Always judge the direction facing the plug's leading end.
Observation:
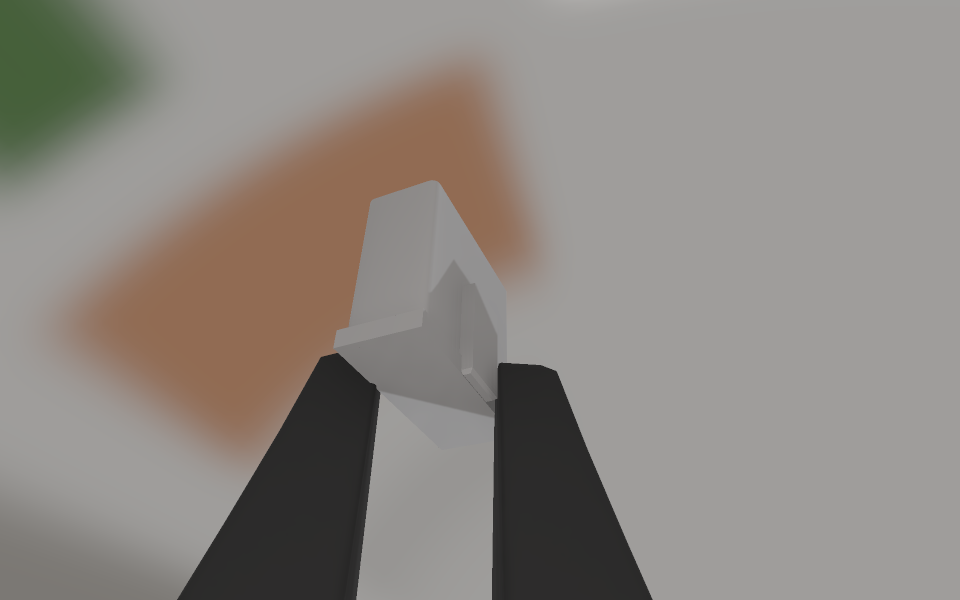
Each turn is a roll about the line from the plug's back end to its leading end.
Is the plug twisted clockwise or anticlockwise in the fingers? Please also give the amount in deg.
28° clockwise
